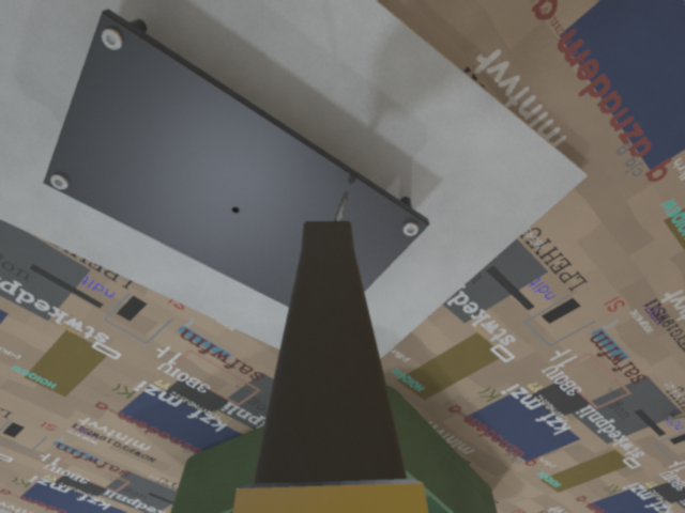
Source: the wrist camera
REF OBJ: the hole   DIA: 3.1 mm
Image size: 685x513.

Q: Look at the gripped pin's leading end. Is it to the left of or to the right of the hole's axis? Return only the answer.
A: right

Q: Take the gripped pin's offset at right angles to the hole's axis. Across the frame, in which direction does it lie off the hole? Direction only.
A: right

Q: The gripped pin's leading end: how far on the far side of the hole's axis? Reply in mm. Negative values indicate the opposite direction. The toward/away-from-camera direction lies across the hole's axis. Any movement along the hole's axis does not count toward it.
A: -21.2

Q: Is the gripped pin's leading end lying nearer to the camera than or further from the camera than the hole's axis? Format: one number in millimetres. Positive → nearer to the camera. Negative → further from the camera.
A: +21.2

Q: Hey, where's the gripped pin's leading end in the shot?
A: [347, 190]

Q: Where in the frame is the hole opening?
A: [235, 210]

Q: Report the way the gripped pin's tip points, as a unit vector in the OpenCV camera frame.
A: [0.15, -0.57, 0.81]

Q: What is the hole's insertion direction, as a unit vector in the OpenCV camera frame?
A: [0.01, -0.58, 0.81]

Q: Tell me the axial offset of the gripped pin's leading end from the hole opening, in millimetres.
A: 2.8 mm

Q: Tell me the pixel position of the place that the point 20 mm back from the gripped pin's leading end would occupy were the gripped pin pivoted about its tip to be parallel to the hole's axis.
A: [346, 219]

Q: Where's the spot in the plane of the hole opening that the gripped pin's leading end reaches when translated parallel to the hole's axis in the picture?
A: [347, 187]

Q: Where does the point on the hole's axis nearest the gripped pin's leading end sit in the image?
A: [234, 213]
